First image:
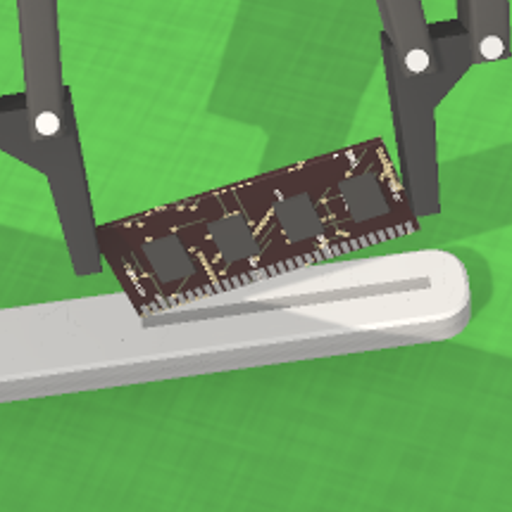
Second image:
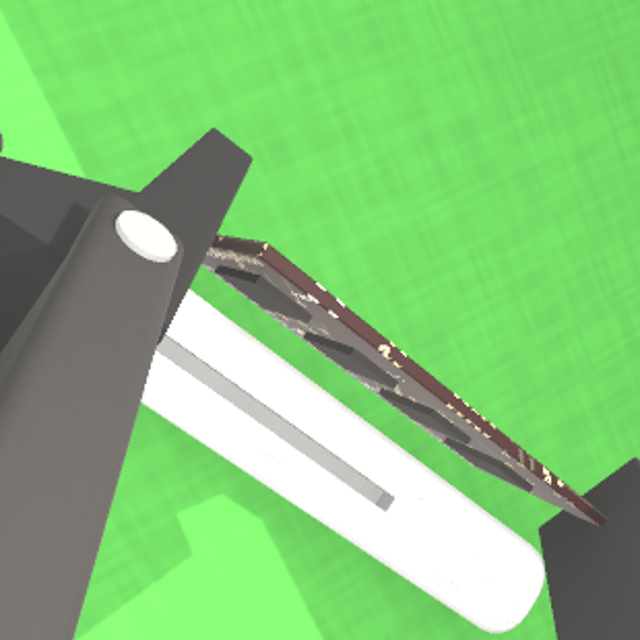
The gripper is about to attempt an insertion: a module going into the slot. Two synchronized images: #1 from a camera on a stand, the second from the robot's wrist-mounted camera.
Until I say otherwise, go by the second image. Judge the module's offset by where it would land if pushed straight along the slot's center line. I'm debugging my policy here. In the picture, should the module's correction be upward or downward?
Downward
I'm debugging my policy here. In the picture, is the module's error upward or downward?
Upward
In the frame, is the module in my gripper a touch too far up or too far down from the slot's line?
up
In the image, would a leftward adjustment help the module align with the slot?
Yes
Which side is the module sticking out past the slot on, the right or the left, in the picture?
right
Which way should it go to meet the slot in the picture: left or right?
Left
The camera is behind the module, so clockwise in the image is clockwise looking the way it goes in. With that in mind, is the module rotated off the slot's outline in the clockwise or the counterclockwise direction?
It's rotated off in the counterclockwise direction.
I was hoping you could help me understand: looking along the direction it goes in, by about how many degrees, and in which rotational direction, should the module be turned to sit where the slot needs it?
3° clockwise
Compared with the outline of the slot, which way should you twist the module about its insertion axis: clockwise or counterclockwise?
Twist it clockwise.
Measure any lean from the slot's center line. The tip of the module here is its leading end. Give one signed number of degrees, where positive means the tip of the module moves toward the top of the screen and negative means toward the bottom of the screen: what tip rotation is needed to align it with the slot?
-8
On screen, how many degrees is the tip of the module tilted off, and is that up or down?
8°, up
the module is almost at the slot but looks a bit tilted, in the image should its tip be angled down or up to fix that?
its tip should be angled down.
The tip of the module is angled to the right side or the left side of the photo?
It is angled to the left side.
